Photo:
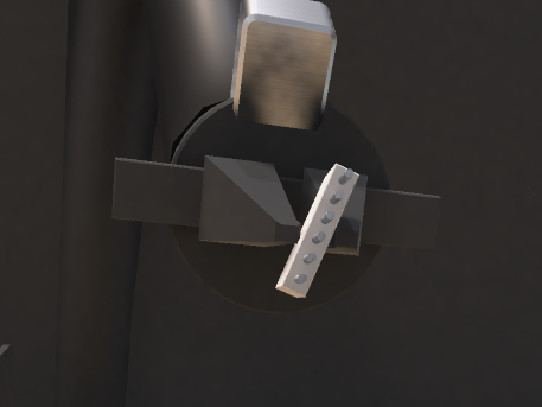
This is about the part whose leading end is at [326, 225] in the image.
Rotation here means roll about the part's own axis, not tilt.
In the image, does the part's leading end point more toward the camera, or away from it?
toward

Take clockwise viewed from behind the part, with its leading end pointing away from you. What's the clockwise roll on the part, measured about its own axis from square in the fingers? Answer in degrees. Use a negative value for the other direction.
-19.7

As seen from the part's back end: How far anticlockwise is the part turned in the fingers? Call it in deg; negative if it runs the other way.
+19.7

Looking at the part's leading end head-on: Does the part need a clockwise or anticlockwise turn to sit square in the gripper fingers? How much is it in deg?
19.7 degrees anticlockwise

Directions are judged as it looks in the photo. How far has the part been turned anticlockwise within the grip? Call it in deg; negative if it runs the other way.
-19.7
